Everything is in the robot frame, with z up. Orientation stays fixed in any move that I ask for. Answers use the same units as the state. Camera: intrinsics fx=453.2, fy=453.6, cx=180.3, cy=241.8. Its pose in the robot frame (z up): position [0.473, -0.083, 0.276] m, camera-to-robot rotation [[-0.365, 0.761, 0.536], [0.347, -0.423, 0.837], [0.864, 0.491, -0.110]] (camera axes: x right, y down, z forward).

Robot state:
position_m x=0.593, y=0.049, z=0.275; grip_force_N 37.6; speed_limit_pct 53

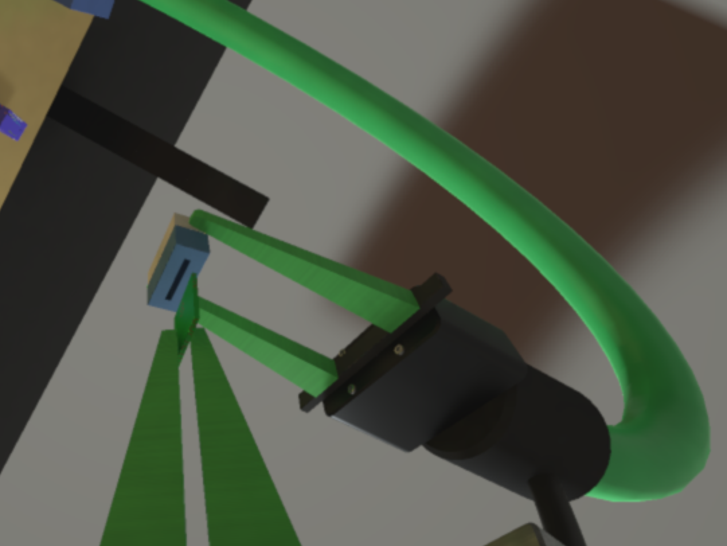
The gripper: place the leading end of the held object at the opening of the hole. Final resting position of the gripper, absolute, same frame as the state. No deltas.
x=0.593, y=0.055, z=0.268
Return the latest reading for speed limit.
53%
